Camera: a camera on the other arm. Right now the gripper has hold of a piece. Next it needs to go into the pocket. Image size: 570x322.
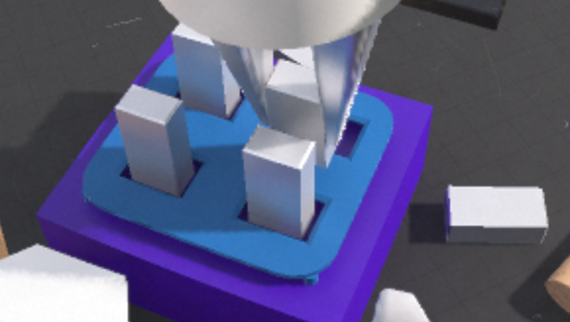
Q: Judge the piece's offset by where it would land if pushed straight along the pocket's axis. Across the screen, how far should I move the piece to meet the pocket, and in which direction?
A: 6.4 mm to the right

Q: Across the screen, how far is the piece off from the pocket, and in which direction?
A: 6.4 mm to the left

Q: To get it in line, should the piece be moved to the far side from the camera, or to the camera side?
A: To the far side from the camera, 16.8 mm.

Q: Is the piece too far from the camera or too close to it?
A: Too close to the camera, by 16.8 mm.

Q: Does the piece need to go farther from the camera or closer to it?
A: Farther from the camera, by 16.8 mm.

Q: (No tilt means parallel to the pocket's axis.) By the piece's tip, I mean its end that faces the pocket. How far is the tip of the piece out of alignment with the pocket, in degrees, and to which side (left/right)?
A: 3 degrees, right

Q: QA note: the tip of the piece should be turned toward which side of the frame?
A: Left

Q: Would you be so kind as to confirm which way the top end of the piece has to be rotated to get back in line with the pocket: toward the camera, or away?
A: Away

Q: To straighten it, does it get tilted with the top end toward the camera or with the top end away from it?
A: Top away
